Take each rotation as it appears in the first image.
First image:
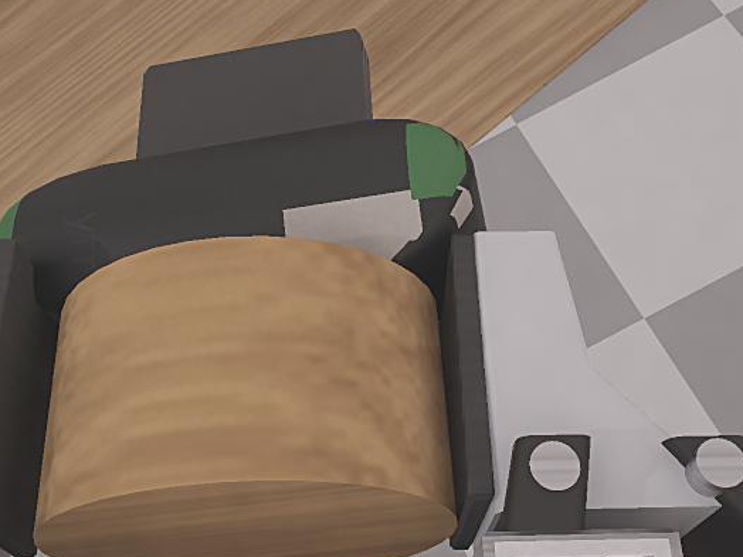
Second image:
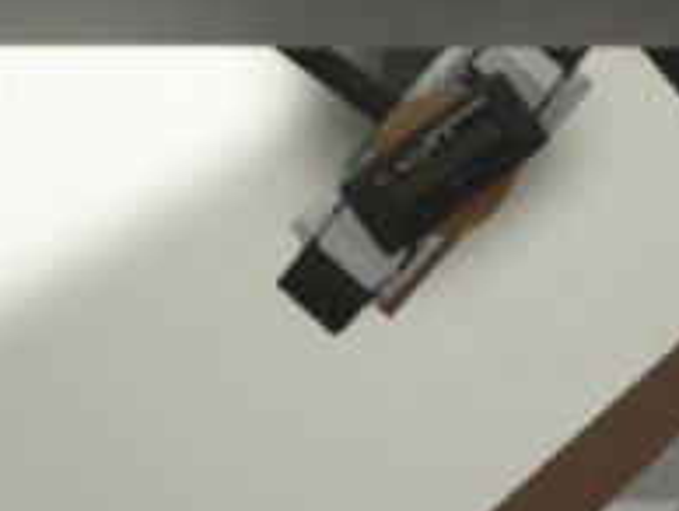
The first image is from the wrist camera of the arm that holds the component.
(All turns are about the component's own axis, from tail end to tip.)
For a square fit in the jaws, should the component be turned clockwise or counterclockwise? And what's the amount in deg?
Clockwise, 12 degrees

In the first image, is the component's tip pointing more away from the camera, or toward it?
Away
